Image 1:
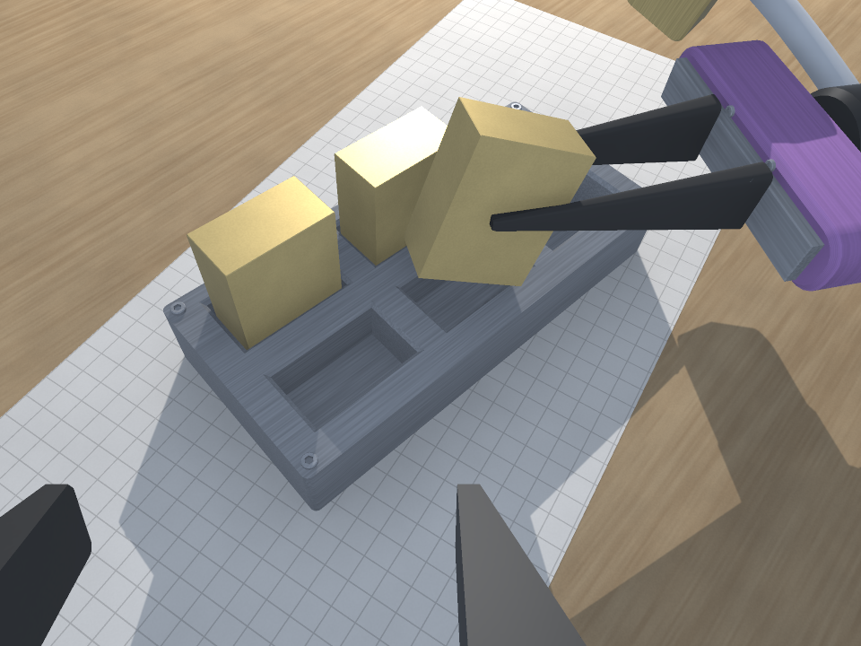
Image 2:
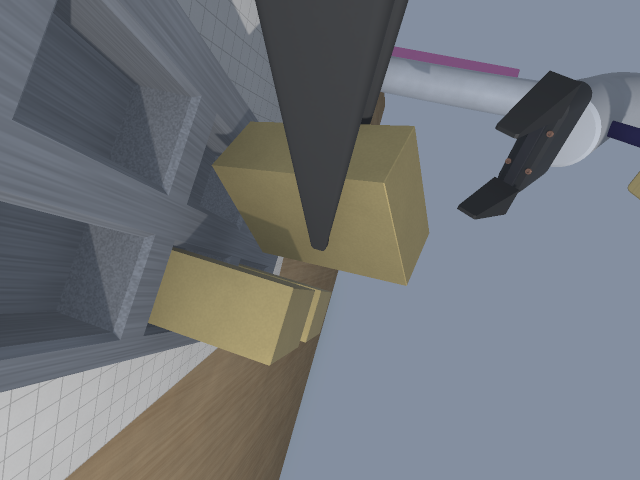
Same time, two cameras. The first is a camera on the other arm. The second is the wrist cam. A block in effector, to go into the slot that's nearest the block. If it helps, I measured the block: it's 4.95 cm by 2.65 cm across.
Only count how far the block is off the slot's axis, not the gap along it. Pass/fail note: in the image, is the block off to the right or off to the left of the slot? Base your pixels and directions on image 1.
Off to the left
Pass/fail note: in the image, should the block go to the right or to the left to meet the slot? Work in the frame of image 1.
To the right
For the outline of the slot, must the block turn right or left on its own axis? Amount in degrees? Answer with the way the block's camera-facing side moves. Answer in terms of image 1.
29 deg right
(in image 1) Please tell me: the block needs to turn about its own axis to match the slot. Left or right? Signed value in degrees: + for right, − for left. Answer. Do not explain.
29
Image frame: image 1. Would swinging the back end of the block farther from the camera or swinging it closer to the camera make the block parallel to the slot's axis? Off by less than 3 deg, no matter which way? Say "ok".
closer
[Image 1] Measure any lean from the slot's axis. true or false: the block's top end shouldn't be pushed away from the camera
true
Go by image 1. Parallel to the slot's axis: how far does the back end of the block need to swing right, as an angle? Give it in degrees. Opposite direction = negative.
-14
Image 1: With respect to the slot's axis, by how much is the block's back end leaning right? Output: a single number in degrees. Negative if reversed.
14
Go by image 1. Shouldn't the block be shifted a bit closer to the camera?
No
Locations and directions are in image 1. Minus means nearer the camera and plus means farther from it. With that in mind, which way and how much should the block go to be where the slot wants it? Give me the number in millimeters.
+2.0 mm
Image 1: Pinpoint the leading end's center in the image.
(462, 262)
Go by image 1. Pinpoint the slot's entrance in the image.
(466, 275)
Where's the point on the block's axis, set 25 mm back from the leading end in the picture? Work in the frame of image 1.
(484, 216)
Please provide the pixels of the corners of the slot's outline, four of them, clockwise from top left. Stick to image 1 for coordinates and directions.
(400, 285), (483, 228), (529, 265), (446, 327)
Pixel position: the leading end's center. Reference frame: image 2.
(256, 190)
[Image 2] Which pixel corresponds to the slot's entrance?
(230, 180)
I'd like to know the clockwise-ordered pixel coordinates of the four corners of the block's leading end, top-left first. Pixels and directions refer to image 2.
(249, 121), (290, 210), (262, 252), (211, 165)
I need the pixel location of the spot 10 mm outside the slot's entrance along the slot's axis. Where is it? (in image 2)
(252, 186)
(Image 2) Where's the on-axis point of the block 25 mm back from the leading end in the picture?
(306, 197)
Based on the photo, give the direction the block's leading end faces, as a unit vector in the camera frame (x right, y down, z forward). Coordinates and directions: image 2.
[-0.84, -0.17, 0.52]
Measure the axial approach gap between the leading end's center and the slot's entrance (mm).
11.1
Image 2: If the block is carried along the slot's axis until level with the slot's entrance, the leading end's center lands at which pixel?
(232, 184)
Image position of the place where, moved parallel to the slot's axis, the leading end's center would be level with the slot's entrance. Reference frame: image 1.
(459, 277)
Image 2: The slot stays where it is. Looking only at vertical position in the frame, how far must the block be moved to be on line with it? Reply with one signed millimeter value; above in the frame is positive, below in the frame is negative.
+1.3 mm
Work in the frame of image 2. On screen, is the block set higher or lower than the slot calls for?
lower
